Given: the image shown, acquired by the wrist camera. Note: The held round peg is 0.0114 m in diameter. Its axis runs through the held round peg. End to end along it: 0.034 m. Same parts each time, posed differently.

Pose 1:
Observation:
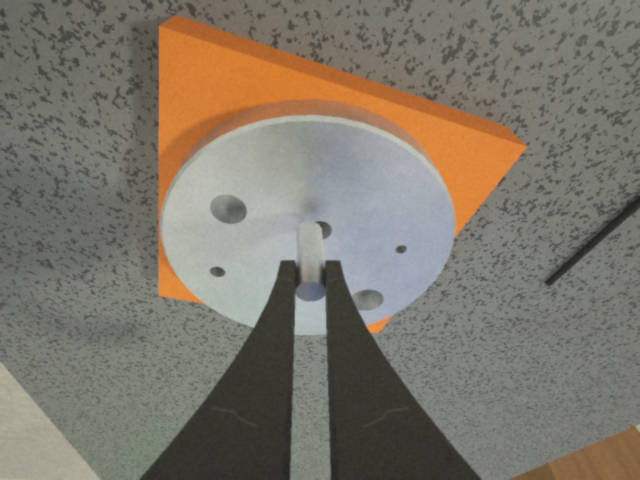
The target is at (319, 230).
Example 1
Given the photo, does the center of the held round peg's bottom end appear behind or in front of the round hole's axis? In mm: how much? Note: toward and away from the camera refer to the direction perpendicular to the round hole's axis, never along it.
7.0 mm in front

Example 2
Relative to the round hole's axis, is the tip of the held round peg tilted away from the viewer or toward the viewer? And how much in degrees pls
0°

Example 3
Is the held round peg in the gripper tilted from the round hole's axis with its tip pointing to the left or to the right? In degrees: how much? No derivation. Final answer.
1° left

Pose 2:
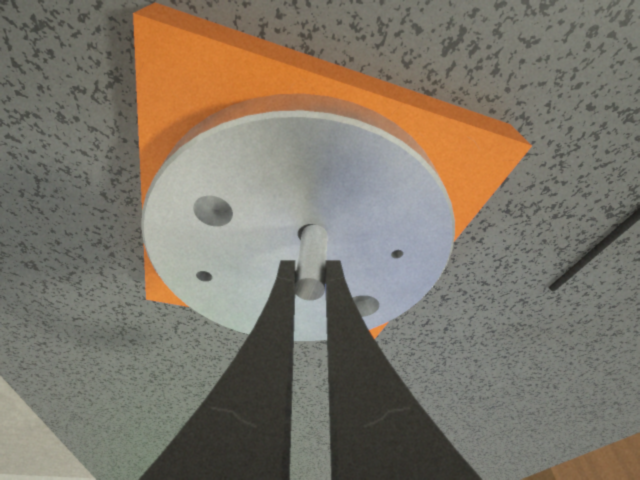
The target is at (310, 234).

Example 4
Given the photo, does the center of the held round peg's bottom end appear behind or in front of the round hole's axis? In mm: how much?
0.1 mm behind

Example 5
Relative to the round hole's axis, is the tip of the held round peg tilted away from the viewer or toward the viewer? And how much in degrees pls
6° away

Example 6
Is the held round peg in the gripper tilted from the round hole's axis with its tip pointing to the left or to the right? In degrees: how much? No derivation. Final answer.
4° right

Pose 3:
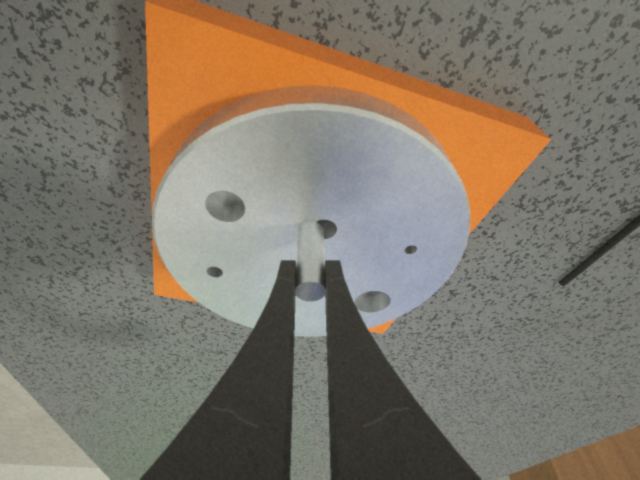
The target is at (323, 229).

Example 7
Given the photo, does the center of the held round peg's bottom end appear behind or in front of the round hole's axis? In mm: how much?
0.7 mm behind

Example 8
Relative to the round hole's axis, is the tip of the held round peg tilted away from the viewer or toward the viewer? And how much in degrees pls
2° away

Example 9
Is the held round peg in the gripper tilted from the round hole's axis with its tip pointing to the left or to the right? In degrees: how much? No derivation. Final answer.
0°

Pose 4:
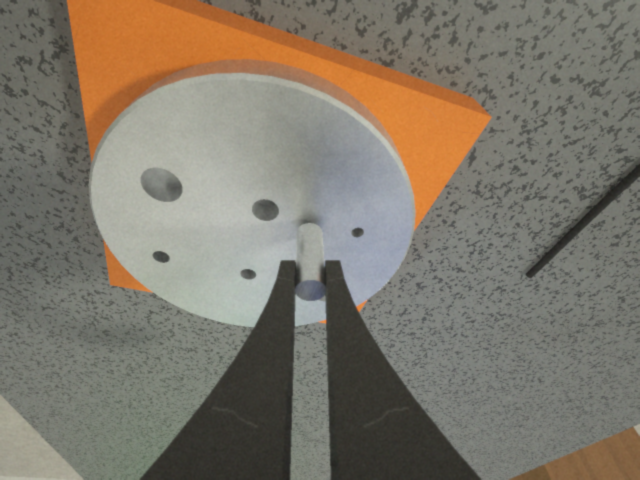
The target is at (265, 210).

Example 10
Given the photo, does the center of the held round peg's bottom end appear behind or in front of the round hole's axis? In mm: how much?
7.8 mm behind

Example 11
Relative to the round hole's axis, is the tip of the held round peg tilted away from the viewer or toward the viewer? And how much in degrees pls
3° away

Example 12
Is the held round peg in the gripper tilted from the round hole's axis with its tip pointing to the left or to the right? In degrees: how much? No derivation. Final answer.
1° left
